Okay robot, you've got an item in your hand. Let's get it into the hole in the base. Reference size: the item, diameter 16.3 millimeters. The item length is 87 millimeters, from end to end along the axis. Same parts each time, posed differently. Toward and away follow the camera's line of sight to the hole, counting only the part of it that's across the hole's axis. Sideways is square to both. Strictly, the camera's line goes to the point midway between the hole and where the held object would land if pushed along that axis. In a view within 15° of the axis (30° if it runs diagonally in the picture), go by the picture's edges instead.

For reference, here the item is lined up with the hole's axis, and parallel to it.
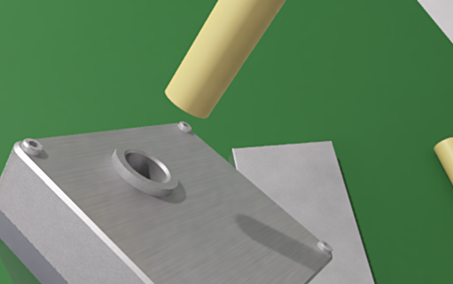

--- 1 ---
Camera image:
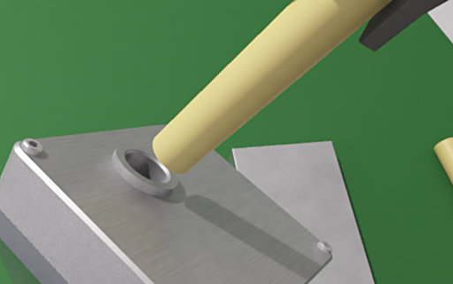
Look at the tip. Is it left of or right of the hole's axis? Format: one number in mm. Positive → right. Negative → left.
4.9
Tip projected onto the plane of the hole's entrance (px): x=158, y=173

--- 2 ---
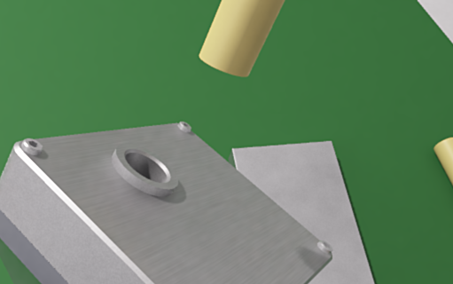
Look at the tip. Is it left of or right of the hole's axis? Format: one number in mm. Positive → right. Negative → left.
3.4
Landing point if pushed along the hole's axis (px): x=155, y=171

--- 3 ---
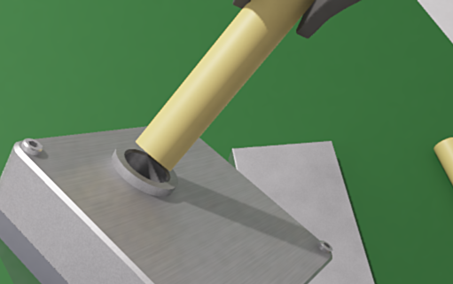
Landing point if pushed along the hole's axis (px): x=148, y=163

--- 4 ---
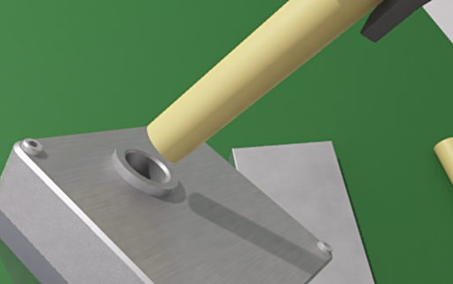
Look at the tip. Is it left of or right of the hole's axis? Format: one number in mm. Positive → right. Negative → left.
0.8
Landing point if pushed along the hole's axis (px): x=148, y=168

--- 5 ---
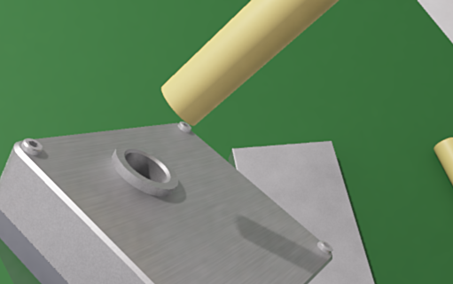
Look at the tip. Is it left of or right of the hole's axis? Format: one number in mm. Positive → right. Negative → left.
-1.7
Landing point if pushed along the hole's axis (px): x=141, y=165

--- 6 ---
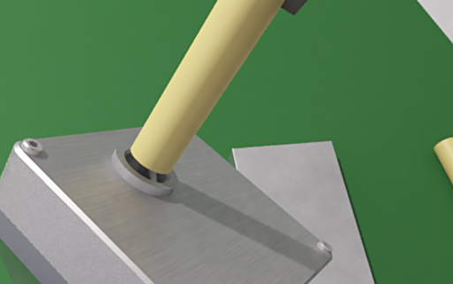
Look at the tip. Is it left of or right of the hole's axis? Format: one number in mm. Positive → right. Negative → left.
-0.2
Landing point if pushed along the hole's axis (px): x=147, y=165

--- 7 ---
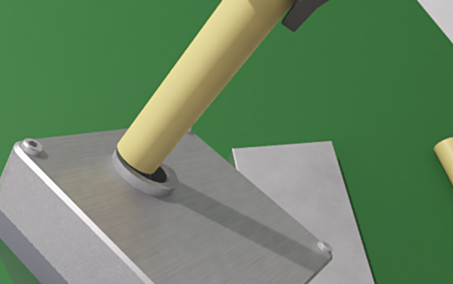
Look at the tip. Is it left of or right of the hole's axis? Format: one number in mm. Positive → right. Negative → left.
-4.8
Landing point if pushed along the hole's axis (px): x=135, y=159
